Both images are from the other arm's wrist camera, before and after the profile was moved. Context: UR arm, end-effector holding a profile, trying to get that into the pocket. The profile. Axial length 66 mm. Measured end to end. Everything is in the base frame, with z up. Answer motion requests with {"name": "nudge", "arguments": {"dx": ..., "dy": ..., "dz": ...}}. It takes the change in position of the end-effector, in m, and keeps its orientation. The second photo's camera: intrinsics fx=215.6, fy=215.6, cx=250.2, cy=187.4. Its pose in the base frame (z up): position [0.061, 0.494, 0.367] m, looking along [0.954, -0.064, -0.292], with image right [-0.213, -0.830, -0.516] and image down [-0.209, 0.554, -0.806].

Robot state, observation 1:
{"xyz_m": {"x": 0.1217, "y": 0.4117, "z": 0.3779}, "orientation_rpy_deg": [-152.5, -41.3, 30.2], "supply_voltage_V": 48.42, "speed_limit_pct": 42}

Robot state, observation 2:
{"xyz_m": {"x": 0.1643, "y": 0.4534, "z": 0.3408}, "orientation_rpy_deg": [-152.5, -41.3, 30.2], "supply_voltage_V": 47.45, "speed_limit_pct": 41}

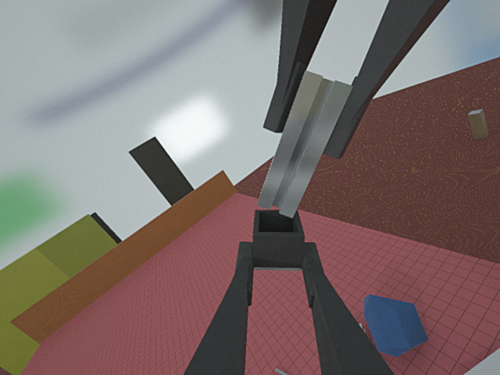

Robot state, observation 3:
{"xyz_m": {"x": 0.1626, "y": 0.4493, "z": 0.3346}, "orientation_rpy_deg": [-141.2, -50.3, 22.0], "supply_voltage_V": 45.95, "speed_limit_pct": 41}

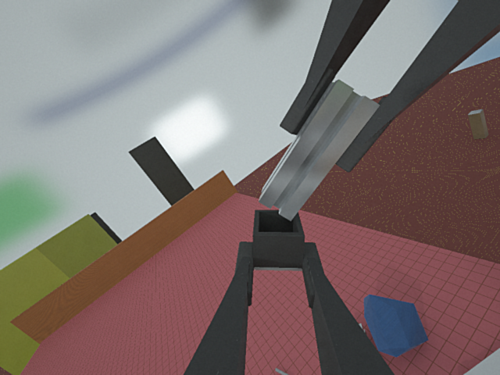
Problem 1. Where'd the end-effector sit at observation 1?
{"x": 0.1217, "y": 0.4117, "z": 0.3779}
